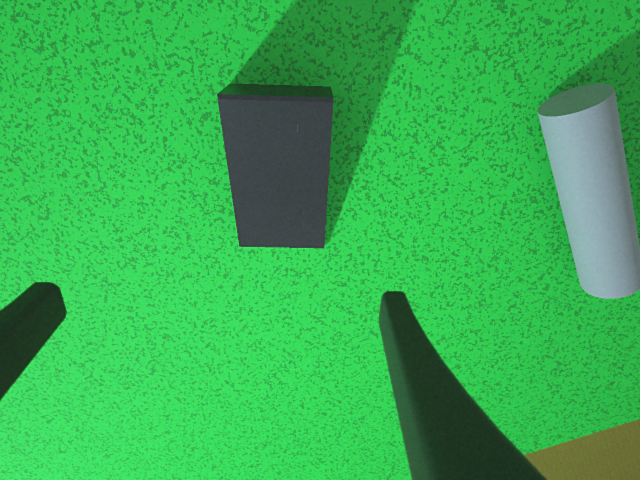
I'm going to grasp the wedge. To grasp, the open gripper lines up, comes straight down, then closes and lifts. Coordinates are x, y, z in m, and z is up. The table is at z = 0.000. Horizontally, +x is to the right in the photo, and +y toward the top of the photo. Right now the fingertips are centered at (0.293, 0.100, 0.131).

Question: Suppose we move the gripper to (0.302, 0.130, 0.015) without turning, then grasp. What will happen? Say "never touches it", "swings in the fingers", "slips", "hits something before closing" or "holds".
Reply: holds
